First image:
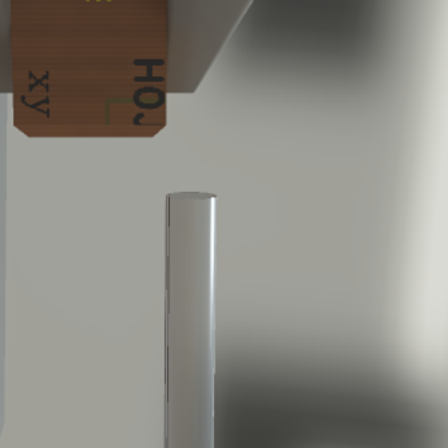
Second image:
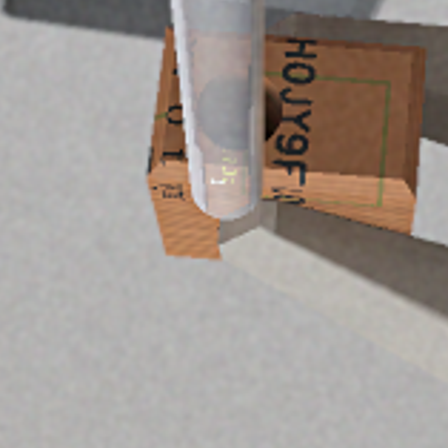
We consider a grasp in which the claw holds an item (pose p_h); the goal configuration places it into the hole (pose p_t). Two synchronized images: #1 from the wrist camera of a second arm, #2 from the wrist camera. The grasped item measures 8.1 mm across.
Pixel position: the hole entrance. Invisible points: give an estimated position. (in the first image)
(104, 123)

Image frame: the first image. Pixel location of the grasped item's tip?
(191, 195)

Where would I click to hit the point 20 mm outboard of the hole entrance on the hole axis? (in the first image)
(105, 249)

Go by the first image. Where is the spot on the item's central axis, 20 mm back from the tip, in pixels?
(189, 319)

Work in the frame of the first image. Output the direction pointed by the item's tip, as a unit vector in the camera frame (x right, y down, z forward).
[0.00, -0.99, -0.14]

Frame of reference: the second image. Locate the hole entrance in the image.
(239, 109)

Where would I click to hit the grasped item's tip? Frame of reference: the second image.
(227, 185)

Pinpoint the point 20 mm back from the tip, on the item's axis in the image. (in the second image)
(223, 117)

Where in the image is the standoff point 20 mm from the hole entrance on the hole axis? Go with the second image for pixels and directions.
(232, 40)

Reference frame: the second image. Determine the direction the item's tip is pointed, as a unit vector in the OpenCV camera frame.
[-0.03, 0.40, 0.91]

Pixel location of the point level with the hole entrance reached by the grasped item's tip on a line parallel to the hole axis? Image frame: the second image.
(231, 217)

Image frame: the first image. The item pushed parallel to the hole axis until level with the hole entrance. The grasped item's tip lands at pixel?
(192, 123)

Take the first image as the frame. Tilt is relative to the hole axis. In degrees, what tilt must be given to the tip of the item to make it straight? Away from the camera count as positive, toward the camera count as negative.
-2°

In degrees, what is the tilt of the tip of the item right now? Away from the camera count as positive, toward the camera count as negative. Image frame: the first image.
+2°

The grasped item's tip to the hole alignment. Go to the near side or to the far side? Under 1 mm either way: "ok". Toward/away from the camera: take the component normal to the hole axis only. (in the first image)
ok

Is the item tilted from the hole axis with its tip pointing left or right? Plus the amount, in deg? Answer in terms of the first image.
0 degrees
